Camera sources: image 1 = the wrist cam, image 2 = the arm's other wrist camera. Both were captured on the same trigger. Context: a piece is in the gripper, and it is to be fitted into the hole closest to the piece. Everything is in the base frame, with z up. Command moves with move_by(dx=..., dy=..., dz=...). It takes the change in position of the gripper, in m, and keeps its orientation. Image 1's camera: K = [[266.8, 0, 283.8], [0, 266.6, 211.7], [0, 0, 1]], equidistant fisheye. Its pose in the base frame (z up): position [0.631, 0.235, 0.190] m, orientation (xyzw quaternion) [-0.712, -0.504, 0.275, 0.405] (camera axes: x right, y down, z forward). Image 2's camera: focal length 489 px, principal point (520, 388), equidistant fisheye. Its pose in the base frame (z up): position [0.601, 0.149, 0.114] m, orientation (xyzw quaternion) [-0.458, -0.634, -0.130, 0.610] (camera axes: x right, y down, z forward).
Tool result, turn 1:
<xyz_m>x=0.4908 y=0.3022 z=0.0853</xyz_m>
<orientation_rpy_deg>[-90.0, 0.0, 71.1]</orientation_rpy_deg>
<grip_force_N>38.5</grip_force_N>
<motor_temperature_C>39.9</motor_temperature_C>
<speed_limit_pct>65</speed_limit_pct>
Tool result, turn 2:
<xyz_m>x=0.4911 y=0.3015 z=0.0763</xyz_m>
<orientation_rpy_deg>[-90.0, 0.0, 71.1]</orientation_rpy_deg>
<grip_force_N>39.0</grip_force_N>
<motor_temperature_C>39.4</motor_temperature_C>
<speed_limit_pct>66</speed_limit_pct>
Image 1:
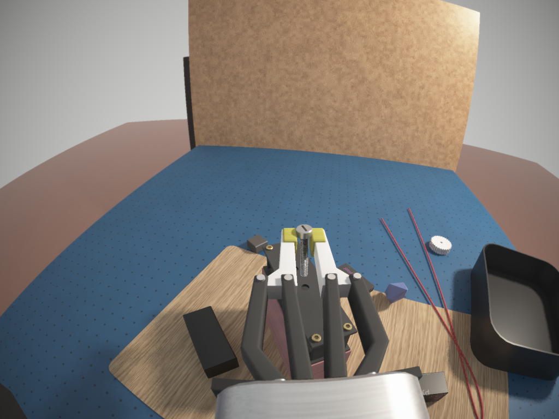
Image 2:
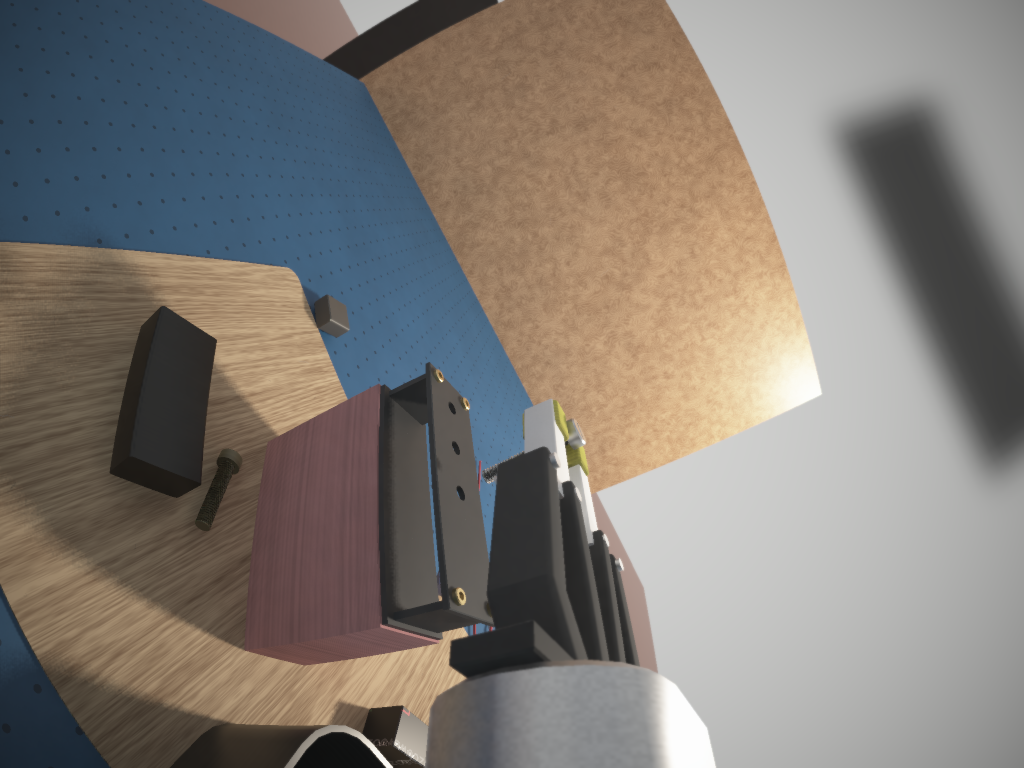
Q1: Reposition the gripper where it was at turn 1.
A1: move_by(dx=-0.0003, dy=0.0007, dz=0.0090)

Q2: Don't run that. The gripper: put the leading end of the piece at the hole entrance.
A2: move_by(dx=0.0025, dy=0.0007, dz=-0.0122)

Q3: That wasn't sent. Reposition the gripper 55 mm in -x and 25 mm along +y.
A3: move_by(dx=-0.0550, dy=0.0250, dz=0.0000)

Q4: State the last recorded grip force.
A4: 39.0 N
